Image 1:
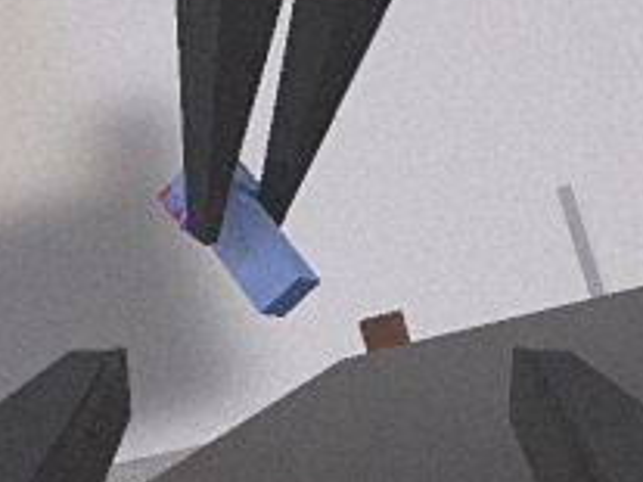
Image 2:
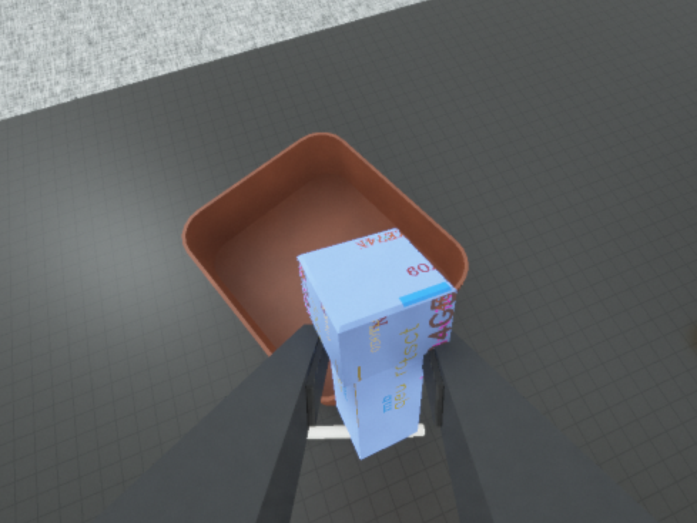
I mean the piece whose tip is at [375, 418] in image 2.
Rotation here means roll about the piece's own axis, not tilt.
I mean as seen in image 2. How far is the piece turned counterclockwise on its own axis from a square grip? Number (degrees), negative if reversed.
25.6
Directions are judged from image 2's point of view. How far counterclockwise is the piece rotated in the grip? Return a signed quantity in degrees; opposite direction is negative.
25.6
